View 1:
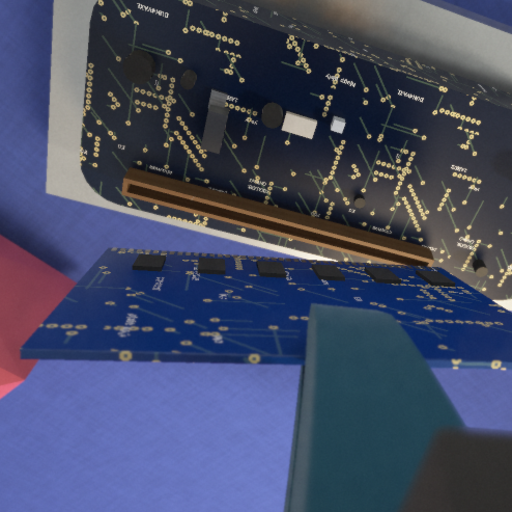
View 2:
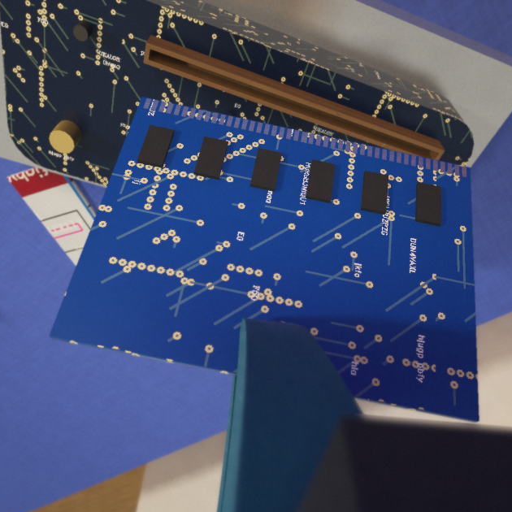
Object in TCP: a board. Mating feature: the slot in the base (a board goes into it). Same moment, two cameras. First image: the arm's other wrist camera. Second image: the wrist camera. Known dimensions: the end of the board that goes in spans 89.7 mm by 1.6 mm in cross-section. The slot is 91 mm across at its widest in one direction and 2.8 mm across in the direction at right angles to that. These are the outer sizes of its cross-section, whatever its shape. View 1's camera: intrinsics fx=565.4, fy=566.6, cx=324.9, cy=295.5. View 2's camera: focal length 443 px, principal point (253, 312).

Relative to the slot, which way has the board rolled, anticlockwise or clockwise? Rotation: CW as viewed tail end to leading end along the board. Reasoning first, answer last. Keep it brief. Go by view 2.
Across its leading end, its midline runs from (150, 100) to (460, 167)
Matched to the slot, that would run from (150, 76) to (444, 184)
So it's rolled about 10° anticlockwise
Answer: anticlockwise
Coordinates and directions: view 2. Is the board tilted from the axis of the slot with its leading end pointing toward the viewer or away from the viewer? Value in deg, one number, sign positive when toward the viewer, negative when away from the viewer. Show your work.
Leading end at (307, 134)
50 mm back along its center line: (280, 299)
If it were straight, that would be at (322, 249)
The difference has a component of 54.5 px away from the viewer
At about 3.65 px/mm, that's 54.5 / 3.65 = 14.9 mm
Its tail end leans asin(14.9 / 50) = 17° that way, so its leading end points toward the viewer
Answer: 17
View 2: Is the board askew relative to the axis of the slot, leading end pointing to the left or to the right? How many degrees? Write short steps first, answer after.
Leading end at (307, 134)
50 mm back along its center line: (280, 299)
If it were straight, that would be at (322, 249)
The difference has a component of 51.3 px to the left
At about 4.87 px/mm, that's 51.3 / 4.87 = 10.5 mm
Its tail end leans asin(10.5 / 50) = 12° that way, so its leading end points to the right
Answer: right, 12°
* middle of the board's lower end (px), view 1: (284, 260)
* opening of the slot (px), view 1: (286, 229)
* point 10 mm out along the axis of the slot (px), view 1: (285, 247)
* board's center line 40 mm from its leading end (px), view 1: (306, 305)
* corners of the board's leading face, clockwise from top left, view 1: (117, 247), (433, 266), (432, 272), (117, 253)
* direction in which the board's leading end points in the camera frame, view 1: [-0.18, -0.29, 0.94]
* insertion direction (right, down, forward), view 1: [-0.04, -0.60, 0.80]
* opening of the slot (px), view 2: (303, 109)
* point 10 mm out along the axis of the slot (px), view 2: (304, 123)
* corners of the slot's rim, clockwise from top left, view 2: (153, 50), (436, 151), (430, 160), (152, 61)
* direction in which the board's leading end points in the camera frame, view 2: [0.17, -0.90, 0.41]
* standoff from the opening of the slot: 16.7 mm
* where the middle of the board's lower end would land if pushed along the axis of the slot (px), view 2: (304, 109)
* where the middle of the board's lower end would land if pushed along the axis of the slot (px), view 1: (285, 229)
